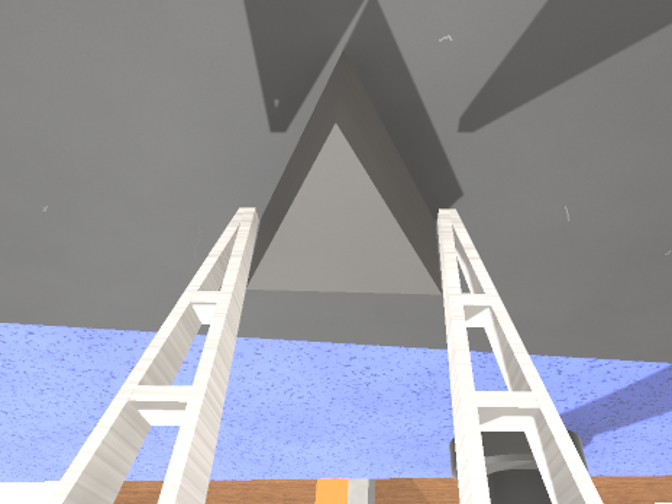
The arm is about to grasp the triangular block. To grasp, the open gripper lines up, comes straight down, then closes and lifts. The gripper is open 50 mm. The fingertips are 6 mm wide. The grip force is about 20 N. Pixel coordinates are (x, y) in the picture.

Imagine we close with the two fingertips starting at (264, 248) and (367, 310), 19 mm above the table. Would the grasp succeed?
No.
